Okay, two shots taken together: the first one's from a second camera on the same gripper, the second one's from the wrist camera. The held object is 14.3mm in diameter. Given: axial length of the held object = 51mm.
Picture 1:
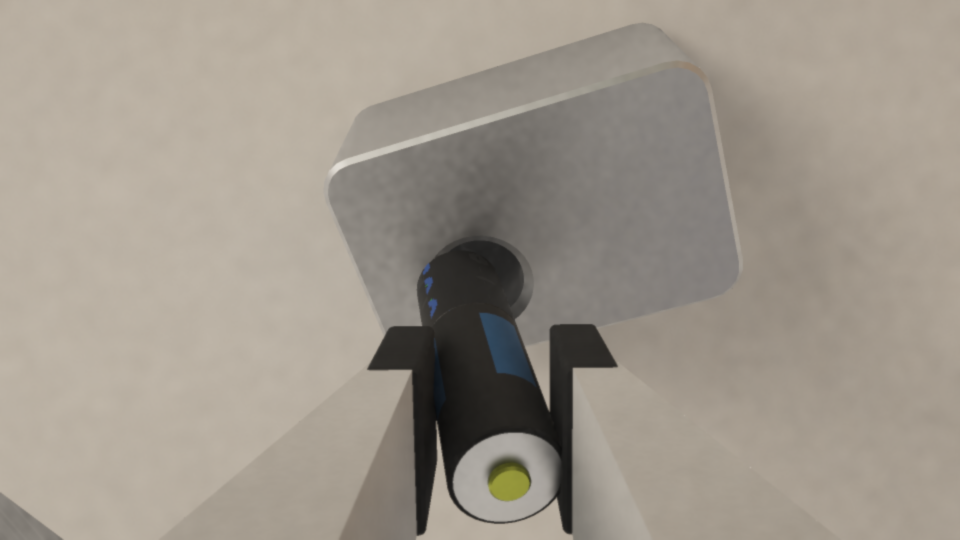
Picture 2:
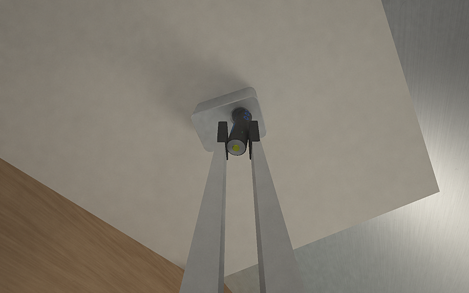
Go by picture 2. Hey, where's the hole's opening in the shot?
[240, 116]

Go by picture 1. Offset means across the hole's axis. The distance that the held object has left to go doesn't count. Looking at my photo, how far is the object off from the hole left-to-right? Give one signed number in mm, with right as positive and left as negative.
-4 mm

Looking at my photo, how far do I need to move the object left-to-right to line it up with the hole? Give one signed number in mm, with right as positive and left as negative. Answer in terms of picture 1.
+4 mm

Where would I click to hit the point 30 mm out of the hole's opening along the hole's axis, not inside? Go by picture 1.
[478, 387]

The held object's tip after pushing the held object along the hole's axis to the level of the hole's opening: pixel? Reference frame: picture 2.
[244, 116]

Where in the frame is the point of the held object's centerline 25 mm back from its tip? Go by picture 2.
[240, 130]

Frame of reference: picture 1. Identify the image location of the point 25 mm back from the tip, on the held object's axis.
[478, 364]

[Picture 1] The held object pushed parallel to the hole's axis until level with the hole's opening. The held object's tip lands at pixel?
[458, 284]

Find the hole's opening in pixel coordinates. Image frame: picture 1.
[479, 284]

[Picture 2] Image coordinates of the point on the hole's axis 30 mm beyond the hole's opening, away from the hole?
[240, 131]

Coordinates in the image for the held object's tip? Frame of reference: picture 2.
[244, 117]

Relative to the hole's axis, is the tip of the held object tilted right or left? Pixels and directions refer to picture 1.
Left

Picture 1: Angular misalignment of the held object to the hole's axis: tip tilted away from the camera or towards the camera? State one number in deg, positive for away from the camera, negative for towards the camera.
2.7

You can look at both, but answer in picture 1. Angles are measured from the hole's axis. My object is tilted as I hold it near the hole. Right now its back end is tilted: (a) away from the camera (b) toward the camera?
b

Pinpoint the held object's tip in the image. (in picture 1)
[458, 287]

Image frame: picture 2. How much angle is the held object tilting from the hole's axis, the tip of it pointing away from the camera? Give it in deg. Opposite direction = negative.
-1.7

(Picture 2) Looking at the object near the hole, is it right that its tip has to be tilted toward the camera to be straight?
No

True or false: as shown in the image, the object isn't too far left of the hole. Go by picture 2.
True

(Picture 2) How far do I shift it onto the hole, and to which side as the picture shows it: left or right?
4 mm to the left
